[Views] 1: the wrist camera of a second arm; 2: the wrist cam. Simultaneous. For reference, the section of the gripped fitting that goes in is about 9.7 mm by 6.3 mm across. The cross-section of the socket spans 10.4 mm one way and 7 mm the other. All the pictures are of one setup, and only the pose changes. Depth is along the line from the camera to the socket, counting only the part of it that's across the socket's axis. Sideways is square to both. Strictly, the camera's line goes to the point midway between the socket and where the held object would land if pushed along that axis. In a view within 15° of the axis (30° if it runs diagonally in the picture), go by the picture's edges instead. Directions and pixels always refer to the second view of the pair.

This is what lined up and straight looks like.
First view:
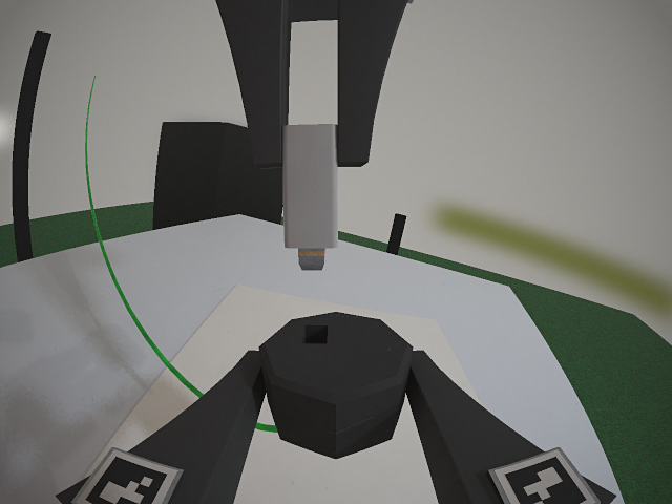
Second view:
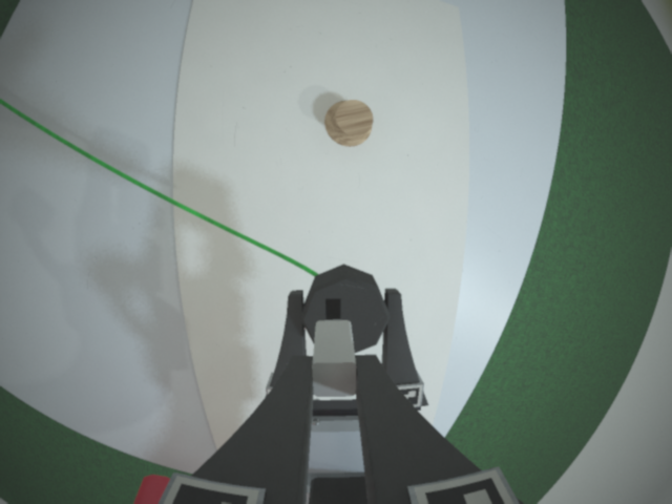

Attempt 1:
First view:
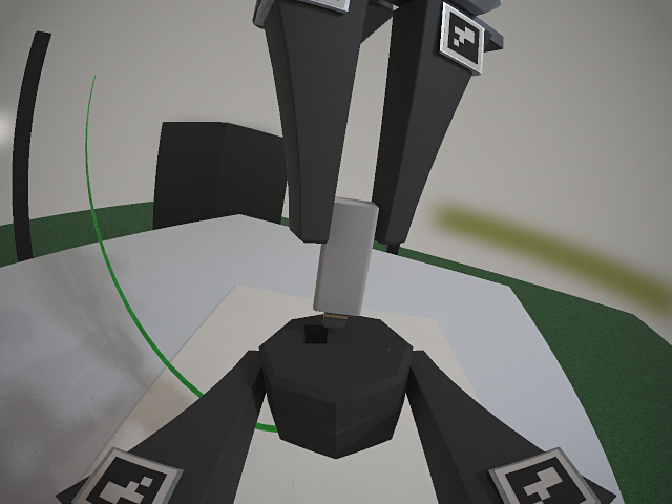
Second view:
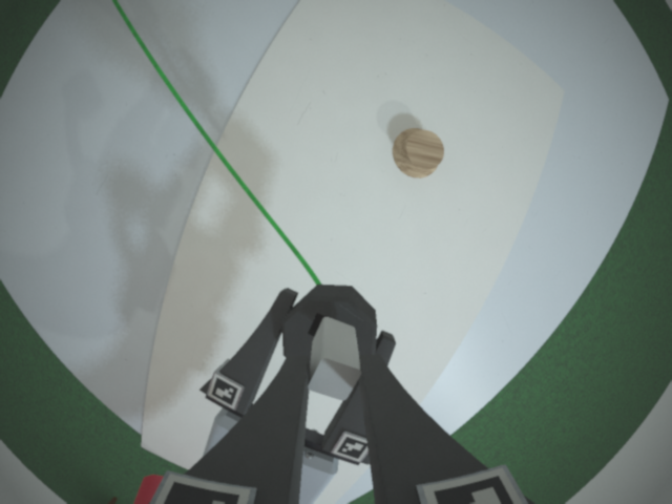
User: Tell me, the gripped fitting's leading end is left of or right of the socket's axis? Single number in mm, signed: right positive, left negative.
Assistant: +5.4
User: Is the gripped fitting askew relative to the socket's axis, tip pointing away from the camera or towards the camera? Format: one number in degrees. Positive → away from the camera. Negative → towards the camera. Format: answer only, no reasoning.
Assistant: -2
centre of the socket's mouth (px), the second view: (319, 326)
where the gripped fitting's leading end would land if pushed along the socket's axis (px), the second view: (334, 326)
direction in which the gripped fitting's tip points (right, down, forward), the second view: [-0.02, -0.19, 0.98]

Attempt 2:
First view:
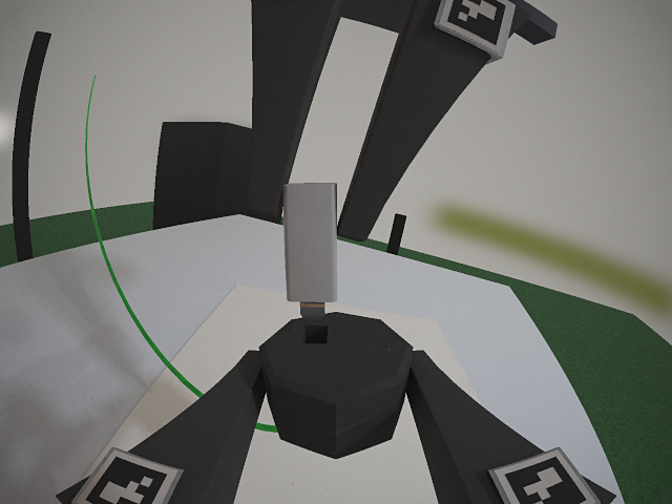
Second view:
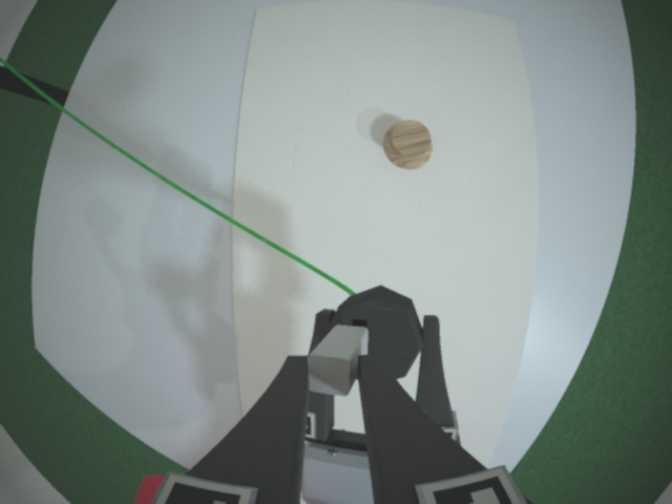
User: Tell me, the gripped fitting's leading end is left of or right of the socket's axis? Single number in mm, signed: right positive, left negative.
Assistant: -0.1
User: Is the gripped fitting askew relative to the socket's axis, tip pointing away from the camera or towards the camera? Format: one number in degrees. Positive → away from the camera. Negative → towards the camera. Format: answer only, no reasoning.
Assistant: 0
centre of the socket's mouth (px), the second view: (358, 331)
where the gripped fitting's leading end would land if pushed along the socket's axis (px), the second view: (358, 331)
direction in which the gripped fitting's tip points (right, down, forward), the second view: [0.28, -0.06, 0.96]

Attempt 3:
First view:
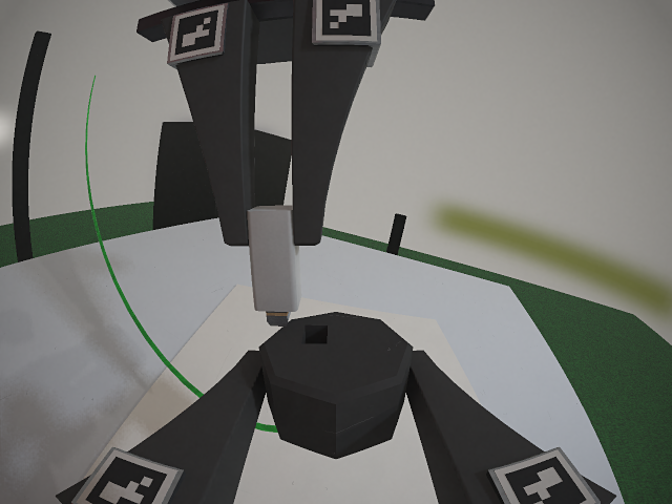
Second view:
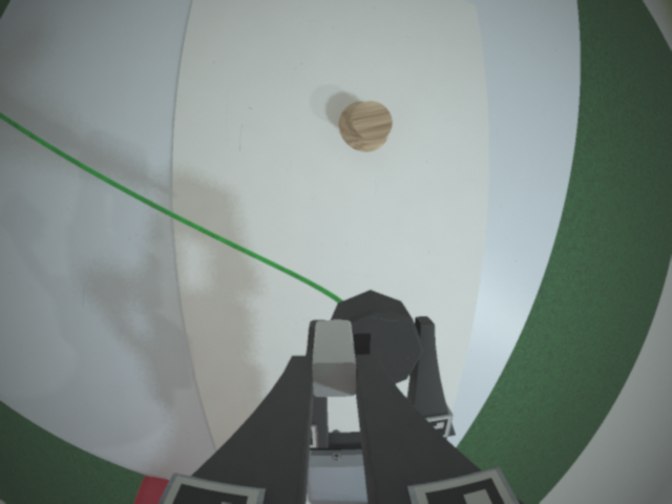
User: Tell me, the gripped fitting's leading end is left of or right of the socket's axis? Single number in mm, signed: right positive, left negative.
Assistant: -10.6
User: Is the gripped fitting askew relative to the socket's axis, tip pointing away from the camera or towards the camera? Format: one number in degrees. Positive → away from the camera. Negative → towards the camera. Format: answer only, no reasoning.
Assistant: 0
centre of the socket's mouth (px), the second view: (361, 344)
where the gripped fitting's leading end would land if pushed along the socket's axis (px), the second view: (333, 328)
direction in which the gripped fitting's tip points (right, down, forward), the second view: [-0.02, -0.19, 0.98]

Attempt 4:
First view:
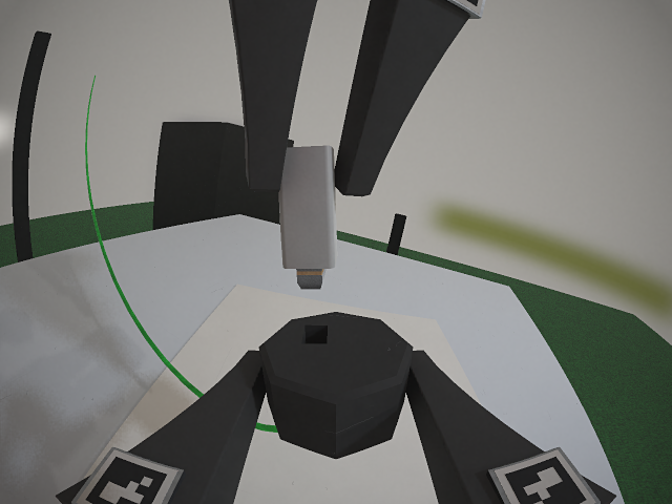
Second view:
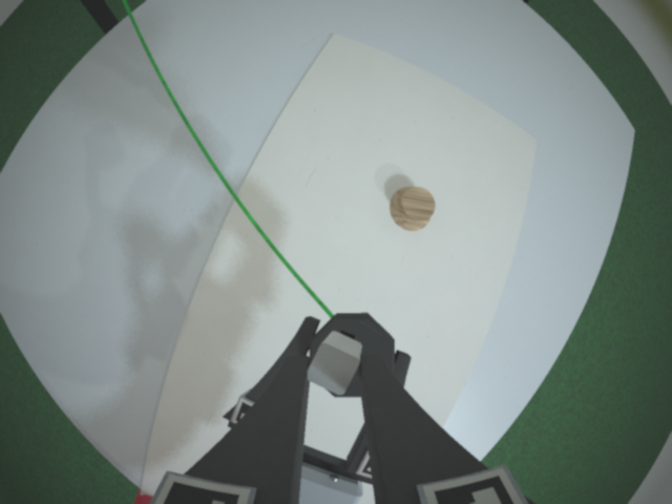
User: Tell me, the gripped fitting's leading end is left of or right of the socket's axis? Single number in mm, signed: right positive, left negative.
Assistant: -0.2
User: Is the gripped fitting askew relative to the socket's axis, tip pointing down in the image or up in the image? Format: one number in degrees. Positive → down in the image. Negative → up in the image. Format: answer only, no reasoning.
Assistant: +1
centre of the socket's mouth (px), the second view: (344, 343)
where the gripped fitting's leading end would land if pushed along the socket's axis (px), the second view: (343, 342)
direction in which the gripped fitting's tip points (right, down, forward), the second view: [0.10, 0.15, 0.98]
